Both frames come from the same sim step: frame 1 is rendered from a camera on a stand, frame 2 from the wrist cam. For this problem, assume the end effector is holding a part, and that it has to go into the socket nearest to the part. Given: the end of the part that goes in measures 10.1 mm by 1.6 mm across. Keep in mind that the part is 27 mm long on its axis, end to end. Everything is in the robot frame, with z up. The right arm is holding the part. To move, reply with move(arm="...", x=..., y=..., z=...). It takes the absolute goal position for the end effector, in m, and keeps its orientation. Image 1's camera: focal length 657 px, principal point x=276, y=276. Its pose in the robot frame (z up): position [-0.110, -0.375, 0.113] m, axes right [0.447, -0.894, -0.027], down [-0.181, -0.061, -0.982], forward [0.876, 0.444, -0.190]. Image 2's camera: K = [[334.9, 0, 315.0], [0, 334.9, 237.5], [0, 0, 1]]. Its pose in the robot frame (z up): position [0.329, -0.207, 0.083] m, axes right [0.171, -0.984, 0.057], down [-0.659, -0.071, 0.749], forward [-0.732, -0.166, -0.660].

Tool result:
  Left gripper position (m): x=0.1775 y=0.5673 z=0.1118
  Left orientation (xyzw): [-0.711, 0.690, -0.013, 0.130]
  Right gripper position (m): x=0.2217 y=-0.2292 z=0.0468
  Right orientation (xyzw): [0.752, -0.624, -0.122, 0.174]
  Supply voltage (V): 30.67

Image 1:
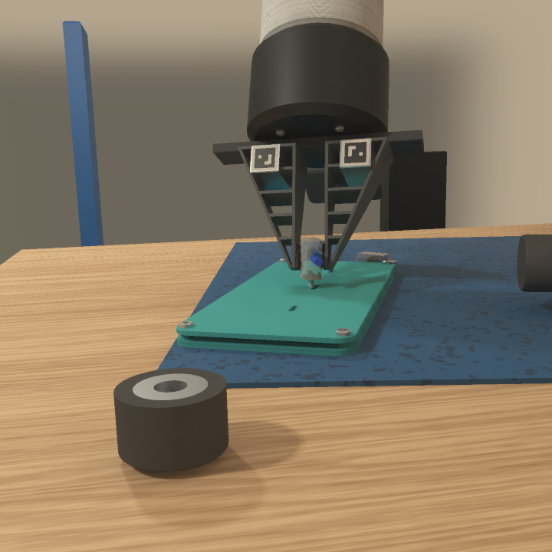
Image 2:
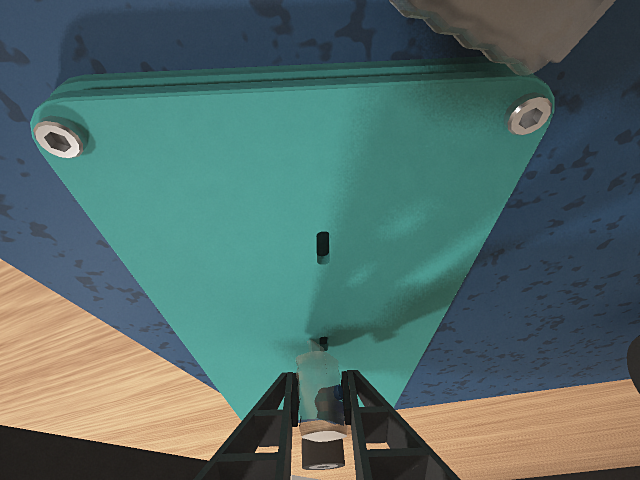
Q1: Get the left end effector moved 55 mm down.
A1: move(arm="left", x=0.1775, y=0.5673, z=0.0568)
